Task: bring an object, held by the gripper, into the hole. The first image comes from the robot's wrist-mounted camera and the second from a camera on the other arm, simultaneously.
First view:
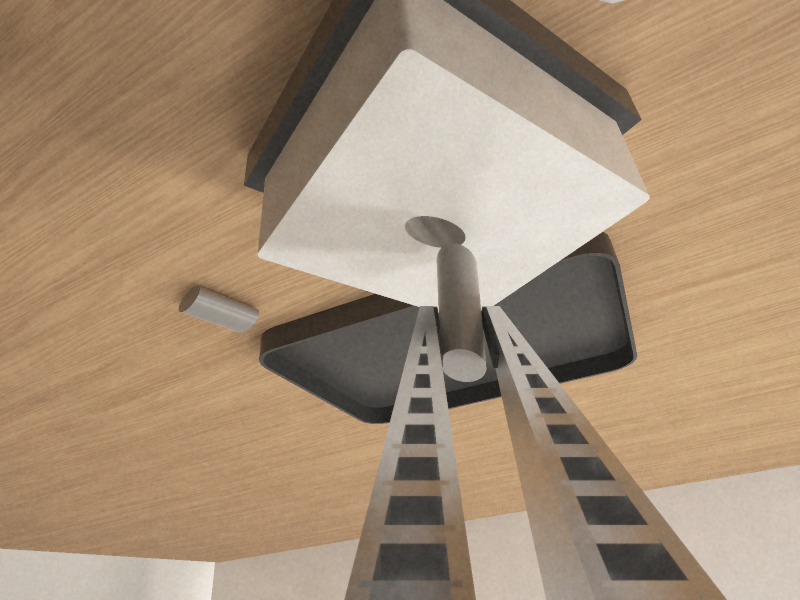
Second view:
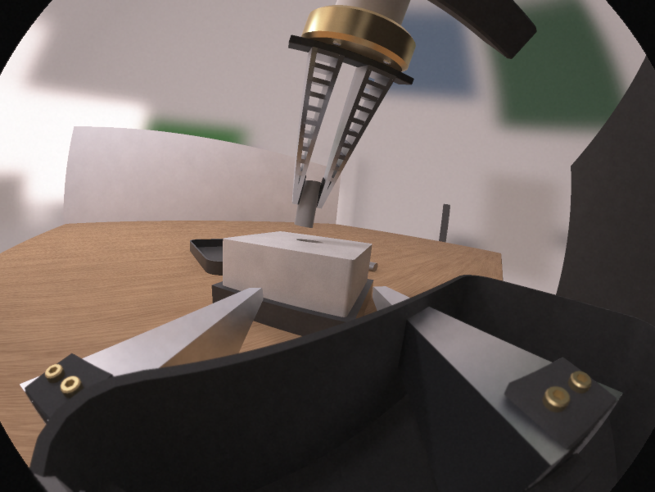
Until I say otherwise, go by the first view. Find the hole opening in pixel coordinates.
(435,232)
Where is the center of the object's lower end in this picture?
(457,264)
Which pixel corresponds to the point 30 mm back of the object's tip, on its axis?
(462,343)
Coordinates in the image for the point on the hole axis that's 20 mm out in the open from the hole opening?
(442,280)
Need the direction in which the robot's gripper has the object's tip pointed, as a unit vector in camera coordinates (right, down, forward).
[0.01, -0.84, 0.54]
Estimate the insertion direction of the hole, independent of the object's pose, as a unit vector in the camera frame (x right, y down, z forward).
[-0.07, -0.84, 0.54]
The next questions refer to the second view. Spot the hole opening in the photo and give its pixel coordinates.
(309,241)
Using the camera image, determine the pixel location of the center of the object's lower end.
(303,225)
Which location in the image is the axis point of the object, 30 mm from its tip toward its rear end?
(309,190)
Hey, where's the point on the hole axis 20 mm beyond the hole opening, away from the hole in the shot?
(311,217)
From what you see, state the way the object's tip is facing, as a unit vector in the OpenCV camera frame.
[-0.18, 0.98, 0.13]
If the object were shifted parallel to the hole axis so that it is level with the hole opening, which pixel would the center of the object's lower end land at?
(302,240)
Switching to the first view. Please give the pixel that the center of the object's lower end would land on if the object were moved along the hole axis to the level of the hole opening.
(452,236)
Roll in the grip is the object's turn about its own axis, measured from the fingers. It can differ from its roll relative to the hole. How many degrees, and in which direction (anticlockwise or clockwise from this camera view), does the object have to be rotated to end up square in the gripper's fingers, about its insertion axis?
16°, clockwise
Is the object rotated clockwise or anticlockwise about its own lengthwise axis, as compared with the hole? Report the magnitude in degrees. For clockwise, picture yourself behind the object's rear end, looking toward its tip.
clockwise, 39 deg
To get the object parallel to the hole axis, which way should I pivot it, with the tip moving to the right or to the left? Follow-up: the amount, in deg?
left, 5 deg
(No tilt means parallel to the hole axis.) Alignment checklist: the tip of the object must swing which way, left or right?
left
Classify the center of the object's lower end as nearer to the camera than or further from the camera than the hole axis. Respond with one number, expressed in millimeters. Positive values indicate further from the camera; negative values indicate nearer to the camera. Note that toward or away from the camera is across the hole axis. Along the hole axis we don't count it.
3.7
